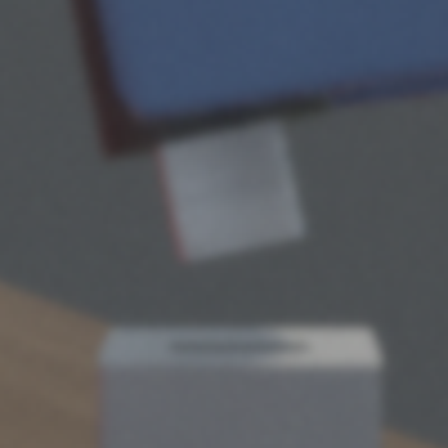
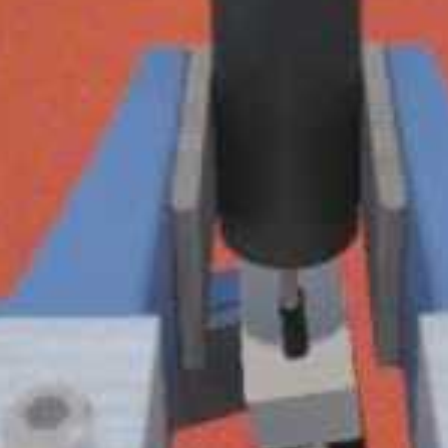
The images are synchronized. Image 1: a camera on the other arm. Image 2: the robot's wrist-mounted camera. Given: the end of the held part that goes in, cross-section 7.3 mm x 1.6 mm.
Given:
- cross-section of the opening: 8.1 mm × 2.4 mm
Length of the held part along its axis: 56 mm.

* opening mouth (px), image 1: (240, 346)
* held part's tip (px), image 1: (242, 248)
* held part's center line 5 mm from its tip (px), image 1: (223, 163)
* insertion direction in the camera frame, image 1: [0.00, 0.99, 0.11]
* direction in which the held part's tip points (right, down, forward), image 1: [0.22, 0.98, -0.03]
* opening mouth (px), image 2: (293, 320)
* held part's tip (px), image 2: (289, 282)
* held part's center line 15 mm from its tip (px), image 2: (287, 140)
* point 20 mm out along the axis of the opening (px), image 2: (263, 172)
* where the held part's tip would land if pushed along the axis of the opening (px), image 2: (297, 321)
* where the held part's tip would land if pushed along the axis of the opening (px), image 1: (242, 345)

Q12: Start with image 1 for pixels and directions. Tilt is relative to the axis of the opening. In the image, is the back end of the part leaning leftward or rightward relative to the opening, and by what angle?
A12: Leftward, 12°

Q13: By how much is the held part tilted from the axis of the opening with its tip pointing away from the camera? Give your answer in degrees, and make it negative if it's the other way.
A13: -8

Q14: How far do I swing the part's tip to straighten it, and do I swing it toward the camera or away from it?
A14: 8°, away from the camera

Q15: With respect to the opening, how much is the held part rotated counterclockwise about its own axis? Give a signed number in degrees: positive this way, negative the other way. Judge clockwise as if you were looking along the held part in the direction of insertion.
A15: -3

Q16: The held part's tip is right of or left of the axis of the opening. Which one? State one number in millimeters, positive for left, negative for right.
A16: -0.1

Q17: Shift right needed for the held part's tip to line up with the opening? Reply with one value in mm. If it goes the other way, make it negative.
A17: -0.1

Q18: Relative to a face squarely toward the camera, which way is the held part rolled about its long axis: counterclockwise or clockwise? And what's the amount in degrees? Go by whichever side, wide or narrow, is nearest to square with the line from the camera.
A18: 4° clockwise

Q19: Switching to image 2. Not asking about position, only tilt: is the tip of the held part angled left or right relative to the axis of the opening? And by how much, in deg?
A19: 9° left

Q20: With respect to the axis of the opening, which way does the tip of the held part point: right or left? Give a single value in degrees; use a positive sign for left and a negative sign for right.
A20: 9

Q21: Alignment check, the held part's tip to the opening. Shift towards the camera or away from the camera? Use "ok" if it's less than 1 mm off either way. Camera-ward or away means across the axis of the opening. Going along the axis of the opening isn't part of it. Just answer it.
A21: ok
